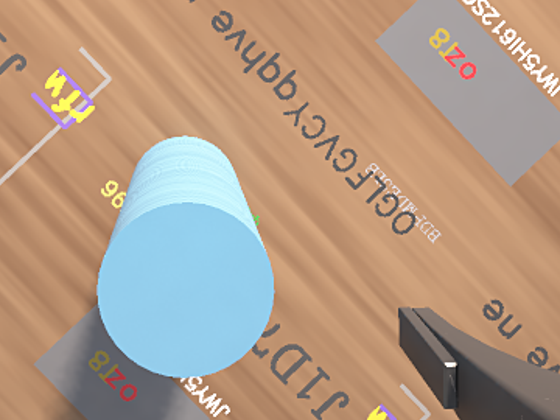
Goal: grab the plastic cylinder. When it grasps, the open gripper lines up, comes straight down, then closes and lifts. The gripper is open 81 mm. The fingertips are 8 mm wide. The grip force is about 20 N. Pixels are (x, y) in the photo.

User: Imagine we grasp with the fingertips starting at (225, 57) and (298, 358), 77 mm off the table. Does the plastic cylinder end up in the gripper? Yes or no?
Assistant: No
